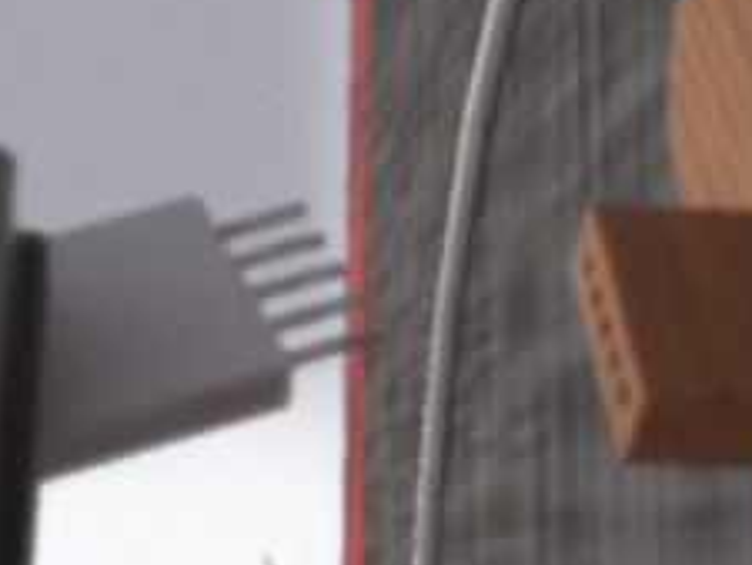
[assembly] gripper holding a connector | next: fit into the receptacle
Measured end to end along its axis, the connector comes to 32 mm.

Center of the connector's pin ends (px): (341, 268)
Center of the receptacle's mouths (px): (604, 328)
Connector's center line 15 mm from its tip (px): (86, 343)
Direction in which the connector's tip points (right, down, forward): [0.94, -0.27, 0.22]
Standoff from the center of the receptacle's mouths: 14.3 mm
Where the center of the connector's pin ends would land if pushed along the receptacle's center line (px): (597, 277)
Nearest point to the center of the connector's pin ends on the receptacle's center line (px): (344, 319)
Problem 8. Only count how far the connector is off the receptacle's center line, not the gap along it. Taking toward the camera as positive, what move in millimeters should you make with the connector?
1.7 mm
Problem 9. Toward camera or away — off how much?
1.7 mm away from the camera.
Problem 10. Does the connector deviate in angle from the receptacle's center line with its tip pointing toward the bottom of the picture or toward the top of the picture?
Up
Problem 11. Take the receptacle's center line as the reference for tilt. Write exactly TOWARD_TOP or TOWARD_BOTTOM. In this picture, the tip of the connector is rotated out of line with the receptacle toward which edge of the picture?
TOWARD_TOP
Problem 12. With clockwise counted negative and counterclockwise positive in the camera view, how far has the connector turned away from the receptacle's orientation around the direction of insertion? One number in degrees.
-3.5°
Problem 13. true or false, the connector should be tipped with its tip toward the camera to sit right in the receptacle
true
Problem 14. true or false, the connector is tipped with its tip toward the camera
false
